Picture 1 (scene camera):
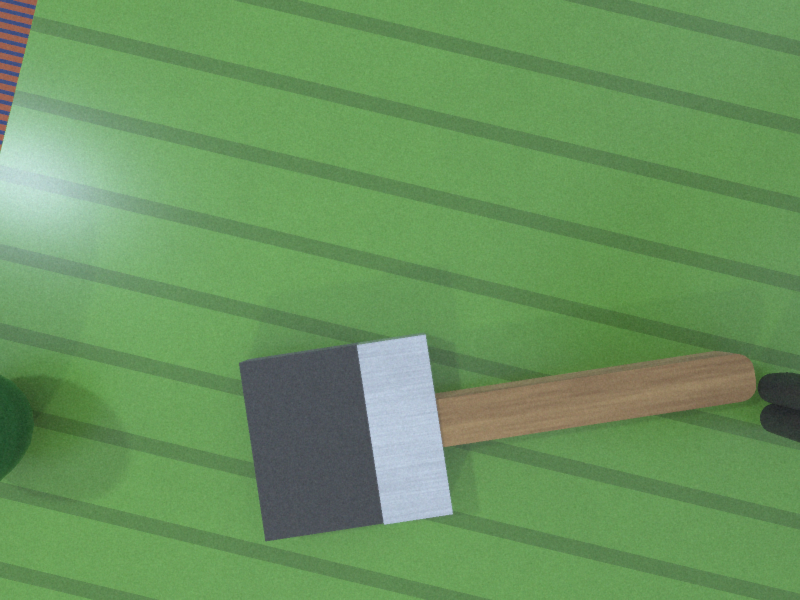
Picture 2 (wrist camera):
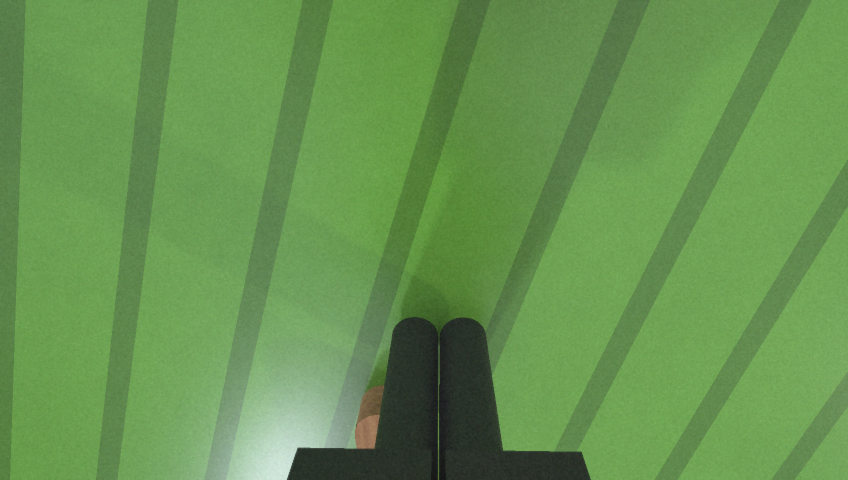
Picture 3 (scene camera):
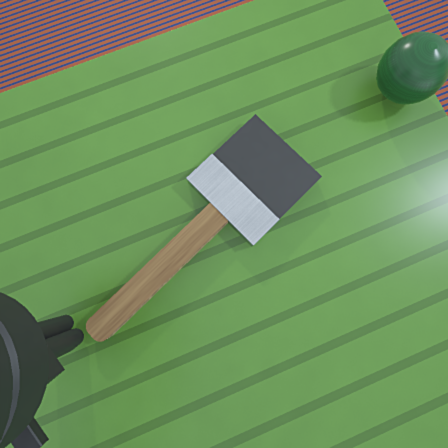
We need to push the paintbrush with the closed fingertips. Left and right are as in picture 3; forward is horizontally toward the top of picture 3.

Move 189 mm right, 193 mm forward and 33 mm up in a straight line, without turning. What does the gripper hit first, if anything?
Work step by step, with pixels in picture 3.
Path of the gripper's tip: (67, 332) to (341, 47)
Height above the table: 4 mm to 37 mm
After 7 mm, a finger hits the paintbrush at (86, 327).
Answer: The paintbrush
